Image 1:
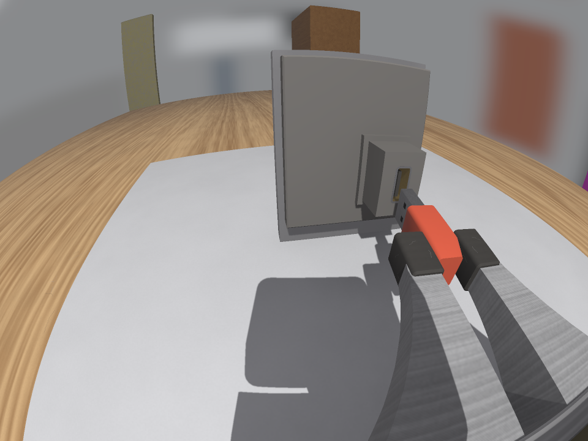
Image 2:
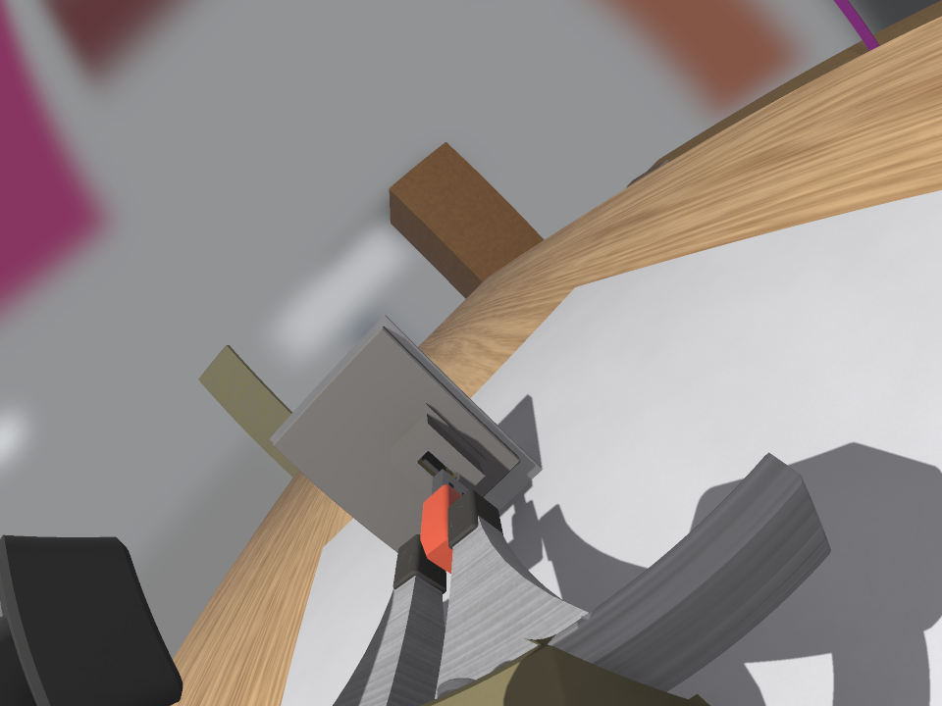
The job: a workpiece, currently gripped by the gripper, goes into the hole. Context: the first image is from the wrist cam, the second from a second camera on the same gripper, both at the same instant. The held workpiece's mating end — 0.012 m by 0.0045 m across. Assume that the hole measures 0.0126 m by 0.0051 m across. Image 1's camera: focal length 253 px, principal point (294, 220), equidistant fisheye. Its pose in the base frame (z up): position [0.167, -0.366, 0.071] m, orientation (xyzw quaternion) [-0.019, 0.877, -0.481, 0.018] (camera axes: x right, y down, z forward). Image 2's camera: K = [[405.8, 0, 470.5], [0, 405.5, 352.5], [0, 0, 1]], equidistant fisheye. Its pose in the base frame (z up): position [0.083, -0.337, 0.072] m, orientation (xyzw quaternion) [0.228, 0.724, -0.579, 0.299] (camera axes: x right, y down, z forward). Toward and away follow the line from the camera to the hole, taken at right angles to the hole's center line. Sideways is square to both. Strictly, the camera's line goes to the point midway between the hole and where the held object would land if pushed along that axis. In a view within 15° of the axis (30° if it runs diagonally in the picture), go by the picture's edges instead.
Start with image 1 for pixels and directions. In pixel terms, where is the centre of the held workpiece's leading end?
(403, 203)

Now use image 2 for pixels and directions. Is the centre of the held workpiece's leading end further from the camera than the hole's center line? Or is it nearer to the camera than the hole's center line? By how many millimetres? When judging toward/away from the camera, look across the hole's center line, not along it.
4 mm further

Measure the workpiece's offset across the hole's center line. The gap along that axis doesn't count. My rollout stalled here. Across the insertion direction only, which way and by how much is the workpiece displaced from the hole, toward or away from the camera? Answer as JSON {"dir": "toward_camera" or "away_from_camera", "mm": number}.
{"dir": "away_from_camera", "mm": 4}

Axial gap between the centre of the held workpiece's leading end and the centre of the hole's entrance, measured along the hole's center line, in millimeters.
3 mm

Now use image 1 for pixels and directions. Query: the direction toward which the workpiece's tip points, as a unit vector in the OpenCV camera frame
[0.00, -0.58, 0.82]

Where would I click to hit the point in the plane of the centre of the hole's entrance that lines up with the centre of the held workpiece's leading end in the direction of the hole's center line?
(399, 199)

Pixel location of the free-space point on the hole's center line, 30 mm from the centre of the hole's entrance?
(454, 234)

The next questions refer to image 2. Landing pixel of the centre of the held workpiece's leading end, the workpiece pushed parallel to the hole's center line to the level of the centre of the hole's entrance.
(451, 480)

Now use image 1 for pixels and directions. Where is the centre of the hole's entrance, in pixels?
(401, 185)

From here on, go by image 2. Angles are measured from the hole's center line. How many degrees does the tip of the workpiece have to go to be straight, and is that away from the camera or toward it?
8°, away from the camera

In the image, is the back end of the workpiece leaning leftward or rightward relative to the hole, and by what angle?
Leftward, 5°

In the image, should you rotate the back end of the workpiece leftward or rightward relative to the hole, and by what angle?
Rightward, 5°

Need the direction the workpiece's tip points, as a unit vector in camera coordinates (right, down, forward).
[-0.05, -0.23, 0.97]

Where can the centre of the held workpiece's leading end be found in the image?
(452, 484)

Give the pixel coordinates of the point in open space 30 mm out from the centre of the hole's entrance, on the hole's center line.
(444, 515)

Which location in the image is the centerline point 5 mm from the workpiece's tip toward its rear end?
(452, 493)

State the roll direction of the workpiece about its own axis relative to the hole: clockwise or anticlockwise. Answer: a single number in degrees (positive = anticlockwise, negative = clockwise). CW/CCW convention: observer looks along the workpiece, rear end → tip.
2

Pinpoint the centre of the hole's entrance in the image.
(437, 469)
